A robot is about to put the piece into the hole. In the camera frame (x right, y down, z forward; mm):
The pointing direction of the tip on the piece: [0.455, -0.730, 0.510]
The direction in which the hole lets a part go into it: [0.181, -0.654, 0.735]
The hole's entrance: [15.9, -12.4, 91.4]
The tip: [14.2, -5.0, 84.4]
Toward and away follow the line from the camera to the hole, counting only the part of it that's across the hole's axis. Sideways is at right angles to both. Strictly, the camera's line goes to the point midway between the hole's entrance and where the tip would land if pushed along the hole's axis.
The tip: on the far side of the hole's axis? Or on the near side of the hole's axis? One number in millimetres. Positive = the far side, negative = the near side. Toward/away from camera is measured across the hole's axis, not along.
0.9
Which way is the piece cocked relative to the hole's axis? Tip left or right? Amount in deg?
Right, 17.3°
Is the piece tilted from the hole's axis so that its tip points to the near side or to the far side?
Near side
